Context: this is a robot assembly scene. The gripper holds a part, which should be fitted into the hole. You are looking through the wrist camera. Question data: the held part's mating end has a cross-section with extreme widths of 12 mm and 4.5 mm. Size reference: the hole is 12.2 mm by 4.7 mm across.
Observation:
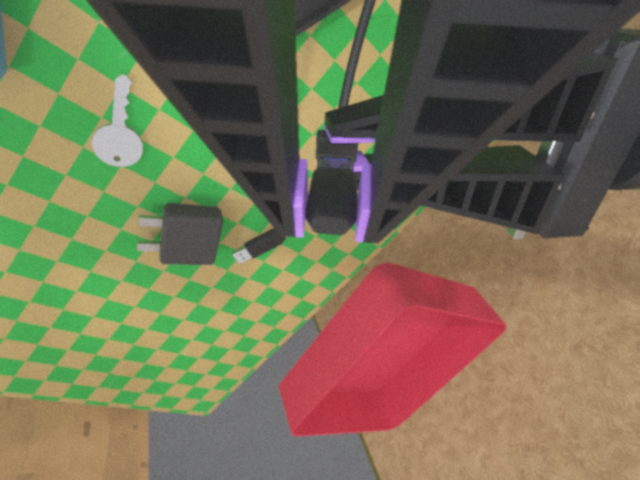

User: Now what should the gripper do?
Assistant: It's lined up and straight, so guide it straight in.
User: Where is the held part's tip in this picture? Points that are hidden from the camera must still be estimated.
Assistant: [335, 164]
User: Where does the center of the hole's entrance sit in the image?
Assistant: [335, 163]
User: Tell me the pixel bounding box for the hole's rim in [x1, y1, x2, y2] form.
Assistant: [319, 156, 351, 170]
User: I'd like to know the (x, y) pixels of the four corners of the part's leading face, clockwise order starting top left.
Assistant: [320, 158], [351, 160], [350, 171], [319, 168]
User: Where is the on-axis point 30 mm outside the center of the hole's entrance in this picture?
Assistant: [332, 201]
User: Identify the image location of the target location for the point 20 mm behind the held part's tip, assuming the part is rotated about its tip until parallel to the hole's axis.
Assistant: [333, 188]
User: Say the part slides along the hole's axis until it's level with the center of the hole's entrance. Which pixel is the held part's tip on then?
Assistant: [335, 163]
